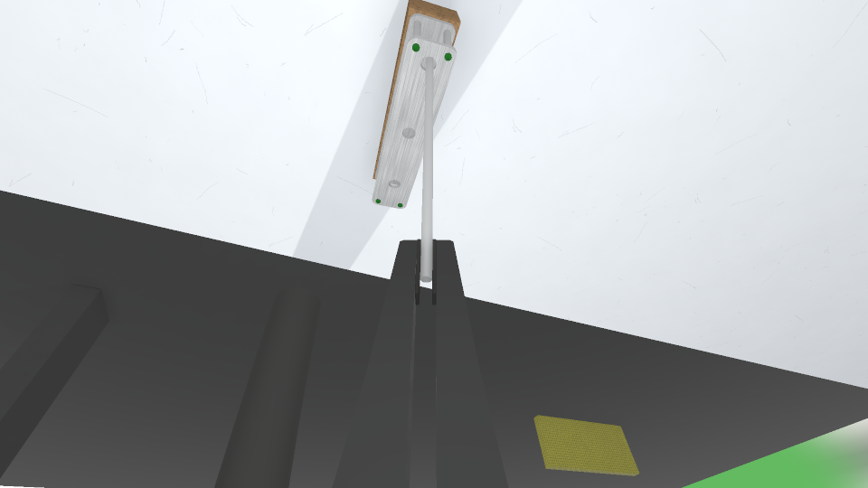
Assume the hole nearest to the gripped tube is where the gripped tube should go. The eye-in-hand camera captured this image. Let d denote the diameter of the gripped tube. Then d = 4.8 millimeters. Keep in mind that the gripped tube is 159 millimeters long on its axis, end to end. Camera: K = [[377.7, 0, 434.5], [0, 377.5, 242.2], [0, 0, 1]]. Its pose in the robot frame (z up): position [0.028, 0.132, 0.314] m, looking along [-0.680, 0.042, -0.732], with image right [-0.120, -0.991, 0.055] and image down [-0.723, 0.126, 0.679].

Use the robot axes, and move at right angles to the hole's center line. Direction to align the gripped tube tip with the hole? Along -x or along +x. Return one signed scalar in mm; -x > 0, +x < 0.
+2.3

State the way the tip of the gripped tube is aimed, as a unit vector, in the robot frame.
[0.18, -0.08, -0.98]

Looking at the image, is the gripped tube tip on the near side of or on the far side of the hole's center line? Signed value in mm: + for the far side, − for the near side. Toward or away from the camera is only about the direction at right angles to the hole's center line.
-2.5

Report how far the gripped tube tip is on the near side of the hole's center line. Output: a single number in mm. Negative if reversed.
+2.5

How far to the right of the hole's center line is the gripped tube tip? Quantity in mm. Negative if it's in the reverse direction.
+0.7

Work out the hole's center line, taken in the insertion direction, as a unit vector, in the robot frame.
[0.18, -0.08, -0.98]
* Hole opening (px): (428, 64)
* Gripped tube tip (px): (429, 60)
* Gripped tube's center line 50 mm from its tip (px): (428, 107)
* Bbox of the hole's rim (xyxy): [420, 56, 436, 71]
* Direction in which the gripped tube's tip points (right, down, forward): [0.00, -0.81, 0.59]
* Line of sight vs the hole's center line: 29 degrees
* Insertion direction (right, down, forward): [0.00, -0.81, 0.59]
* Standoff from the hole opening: 0.3 mm
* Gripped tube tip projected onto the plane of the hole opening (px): (429, 60)
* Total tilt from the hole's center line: 0 degrees
